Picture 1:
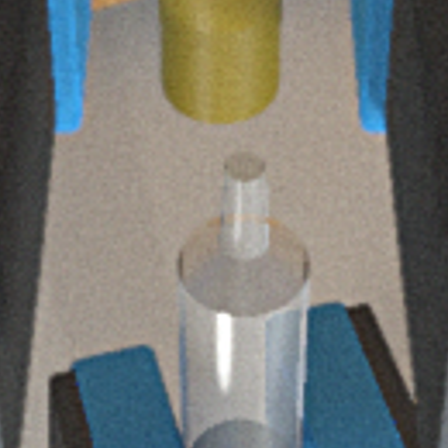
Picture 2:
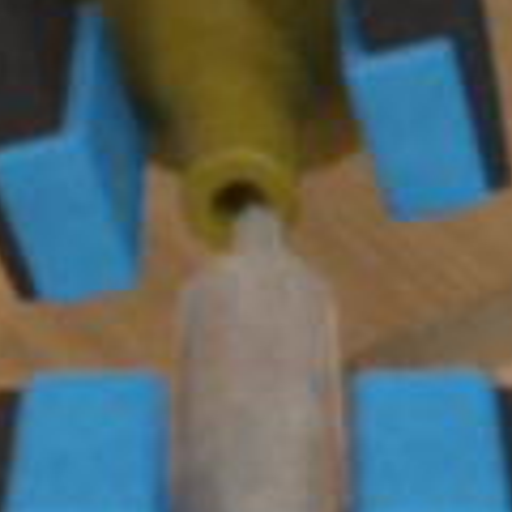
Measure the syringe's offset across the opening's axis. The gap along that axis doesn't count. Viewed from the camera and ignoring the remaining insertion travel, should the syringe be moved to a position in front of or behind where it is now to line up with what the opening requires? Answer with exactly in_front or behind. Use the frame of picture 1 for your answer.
behind

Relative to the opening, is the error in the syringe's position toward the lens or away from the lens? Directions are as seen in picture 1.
Toward the lens

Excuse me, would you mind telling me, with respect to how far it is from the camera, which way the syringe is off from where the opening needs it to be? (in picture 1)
Too near the camera

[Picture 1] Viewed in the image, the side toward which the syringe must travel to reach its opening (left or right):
Left
